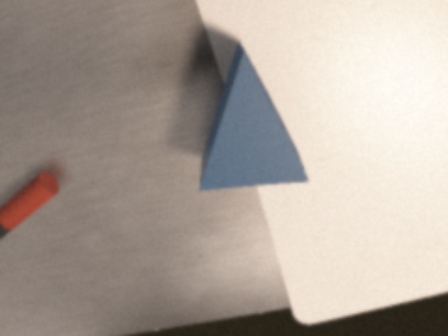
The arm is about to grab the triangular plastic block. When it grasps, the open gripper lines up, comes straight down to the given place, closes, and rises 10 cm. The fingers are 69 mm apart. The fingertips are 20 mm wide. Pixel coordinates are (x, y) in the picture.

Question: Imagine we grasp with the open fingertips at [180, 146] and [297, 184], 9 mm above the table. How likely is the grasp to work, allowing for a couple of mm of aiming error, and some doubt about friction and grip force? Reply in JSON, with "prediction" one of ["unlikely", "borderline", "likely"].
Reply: {"prediction": "borderline"}
